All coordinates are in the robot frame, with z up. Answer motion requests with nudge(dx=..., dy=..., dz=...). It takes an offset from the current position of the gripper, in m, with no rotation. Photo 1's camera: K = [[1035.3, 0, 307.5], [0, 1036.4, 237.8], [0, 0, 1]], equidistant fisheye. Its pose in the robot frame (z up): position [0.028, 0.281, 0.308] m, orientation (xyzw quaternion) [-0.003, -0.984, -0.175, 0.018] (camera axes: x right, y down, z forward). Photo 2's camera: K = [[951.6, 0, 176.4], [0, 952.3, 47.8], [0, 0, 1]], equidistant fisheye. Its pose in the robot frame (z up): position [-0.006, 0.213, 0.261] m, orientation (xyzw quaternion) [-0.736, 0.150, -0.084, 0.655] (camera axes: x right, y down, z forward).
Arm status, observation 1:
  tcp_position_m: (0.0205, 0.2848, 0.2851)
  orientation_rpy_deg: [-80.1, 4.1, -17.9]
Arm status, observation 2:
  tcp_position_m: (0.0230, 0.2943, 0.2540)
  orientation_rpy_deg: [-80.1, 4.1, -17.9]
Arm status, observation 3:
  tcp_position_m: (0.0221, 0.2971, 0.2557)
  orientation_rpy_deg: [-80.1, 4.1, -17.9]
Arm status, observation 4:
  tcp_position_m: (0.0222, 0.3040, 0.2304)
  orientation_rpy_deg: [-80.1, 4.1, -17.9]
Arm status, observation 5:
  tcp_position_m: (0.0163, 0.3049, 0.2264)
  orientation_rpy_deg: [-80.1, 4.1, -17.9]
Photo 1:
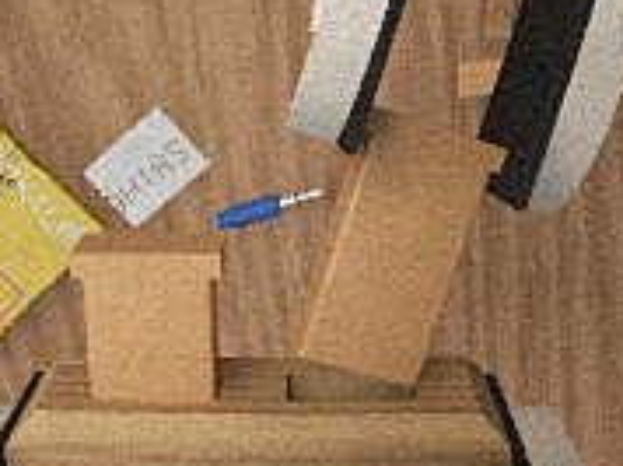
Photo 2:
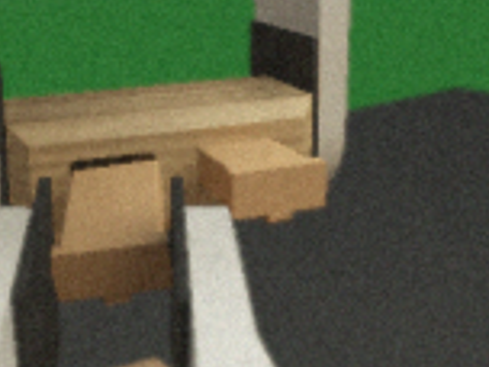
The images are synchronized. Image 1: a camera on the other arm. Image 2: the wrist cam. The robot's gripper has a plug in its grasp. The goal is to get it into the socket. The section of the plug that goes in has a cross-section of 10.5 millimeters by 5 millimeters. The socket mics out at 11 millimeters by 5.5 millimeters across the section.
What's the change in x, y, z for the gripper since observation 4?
(-0.0059, 0.0009, -0.0040)

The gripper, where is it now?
(0.0163, 0.3049, 0.2264)

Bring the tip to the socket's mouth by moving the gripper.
nudge(dx=0.0000, dy=0.0019, dz=0.0003)

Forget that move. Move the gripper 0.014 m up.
nudge(dx=0.0000, dy=0.0000, dz=0.0140)
